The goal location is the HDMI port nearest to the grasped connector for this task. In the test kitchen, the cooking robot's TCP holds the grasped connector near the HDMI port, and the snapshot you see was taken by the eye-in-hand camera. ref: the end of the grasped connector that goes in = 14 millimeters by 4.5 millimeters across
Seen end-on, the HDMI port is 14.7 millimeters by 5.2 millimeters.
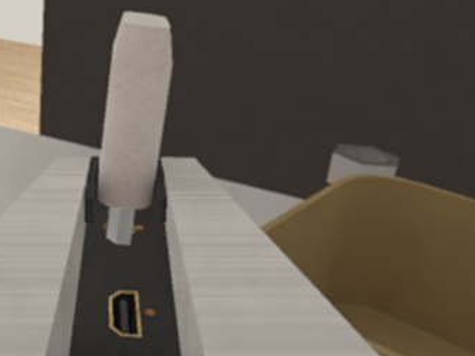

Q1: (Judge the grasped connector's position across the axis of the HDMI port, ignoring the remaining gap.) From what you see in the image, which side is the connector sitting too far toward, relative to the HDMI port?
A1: The left

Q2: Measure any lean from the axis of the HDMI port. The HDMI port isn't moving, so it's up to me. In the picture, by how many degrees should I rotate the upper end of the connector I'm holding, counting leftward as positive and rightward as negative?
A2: 2°

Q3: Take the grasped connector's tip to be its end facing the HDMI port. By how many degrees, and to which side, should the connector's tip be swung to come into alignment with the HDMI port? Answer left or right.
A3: 2 degrees, right
